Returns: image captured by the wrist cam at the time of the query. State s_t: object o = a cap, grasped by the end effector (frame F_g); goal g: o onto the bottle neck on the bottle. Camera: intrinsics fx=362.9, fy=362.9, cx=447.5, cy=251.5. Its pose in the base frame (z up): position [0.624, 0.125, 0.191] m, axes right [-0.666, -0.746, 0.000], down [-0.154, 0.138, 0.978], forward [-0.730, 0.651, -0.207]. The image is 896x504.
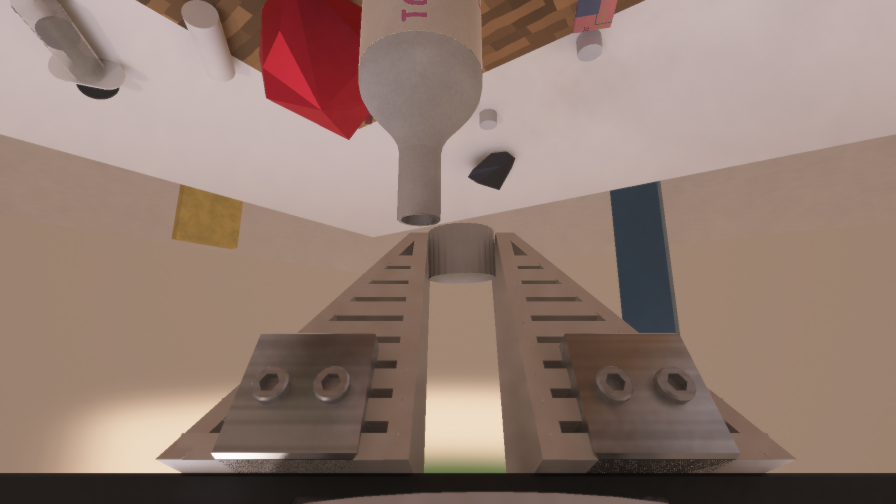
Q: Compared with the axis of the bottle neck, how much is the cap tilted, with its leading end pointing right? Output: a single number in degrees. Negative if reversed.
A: -1

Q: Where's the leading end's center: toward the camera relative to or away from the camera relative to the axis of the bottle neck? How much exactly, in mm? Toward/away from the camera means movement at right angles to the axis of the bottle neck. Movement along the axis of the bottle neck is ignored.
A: 0.8 mm toward

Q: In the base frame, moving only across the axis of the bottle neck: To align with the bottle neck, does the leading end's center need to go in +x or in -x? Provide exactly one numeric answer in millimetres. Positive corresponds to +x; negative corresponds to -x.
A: 6.5

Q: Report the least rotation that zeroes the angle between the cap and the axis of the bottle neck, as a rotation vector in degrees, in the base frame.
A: [-2, 0, 0]

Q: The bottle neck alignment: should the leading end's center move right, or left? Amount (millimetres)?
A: 10.3 mm left

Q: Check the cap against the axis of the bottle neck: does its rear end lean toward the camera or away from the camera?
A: Toward

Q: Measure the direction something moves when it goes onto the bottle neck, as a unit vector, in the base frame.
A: [0.00, 0.00, -1.00]
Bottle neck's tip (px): [418, 220]
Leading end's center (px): [460, 232]
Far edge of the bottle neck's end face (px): [420, 226]
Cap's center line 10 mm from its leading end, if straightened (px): [460, 273]
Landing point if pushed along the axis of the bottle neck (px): [460, 219]
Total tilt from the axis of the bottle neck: 2°
